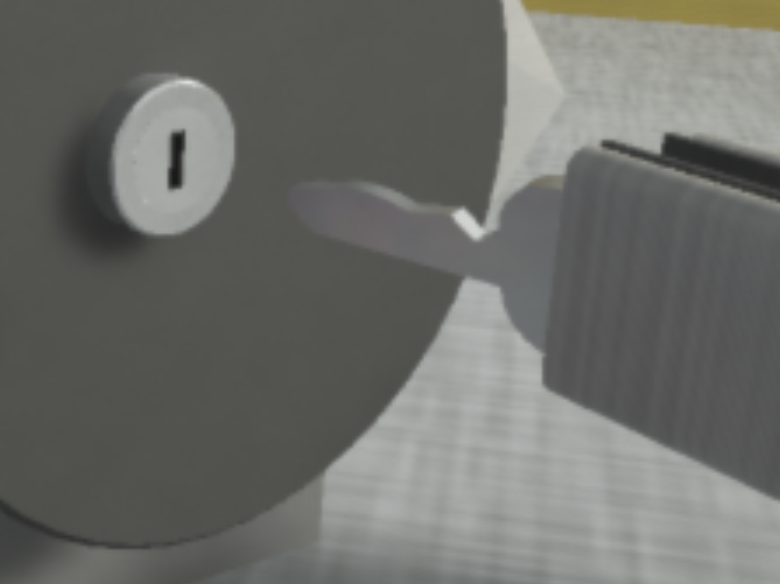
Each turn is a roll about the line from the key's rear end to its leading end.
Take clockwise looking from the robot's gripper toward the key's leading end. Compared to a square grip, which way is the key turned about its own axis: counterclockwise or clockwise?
counterclockwise

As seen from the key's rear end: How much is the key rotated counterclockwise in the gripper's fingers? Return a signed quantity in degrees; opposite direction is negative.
14.5
